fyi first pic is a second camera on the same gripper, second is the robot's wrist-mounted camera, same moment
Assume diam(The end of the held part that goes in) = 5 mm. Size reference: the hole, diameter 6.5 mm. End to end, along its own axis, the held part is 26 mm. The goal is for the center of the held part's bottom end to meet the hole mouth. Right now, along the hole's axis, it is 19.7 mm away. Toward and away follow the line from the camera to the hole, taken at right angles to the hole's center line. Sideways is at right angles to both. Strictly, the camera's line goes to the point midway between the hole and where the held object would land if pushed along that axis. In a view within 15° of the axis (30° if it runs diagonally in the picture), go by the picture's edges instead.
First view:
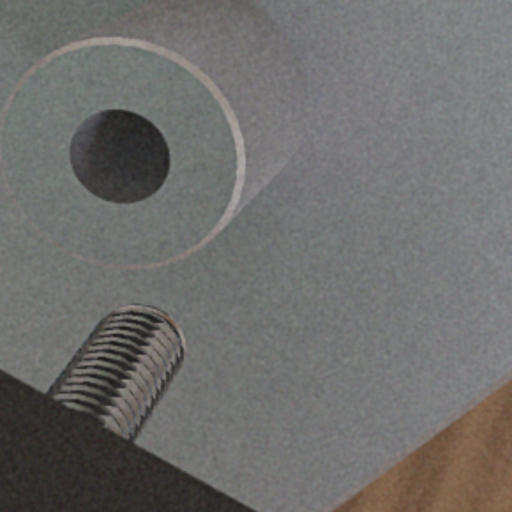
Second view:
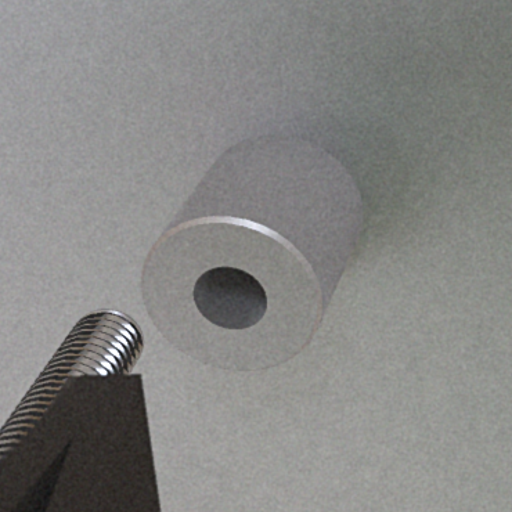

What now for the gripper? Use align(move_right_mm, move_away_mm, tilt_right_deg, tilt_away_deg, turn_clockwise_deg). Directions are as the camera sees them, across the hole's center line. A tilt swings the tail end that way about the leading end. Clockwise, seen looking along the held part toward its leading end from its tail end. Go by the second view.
align(6.1, 7.2, -1, 6, 0)
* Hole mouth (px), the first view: (120, 156)
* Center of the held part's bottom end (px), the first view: (142, 342)
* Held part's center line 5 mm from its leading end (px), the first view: (109, 390)
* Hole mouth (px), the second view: (230, 298)
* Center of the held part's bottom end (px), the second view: (109, 338)
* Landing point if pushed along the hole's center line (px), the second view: (204, 203)
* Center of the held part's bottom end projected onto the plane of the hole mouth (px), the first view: (251, 225)
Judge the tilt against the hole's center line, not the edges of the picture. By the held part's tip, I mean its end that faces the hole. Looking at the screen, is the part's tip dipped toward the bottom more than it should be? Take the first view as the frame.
No
